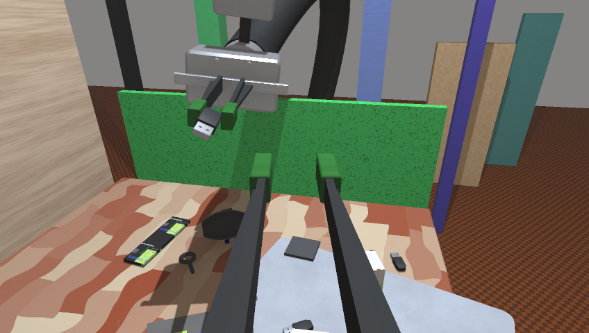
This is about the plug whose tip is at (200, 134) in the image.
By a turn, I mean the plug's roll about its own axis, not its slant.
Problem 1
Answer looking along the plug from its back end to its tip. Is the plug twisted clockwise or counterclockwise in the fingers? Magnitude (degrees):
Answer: counterclockwise, 20°
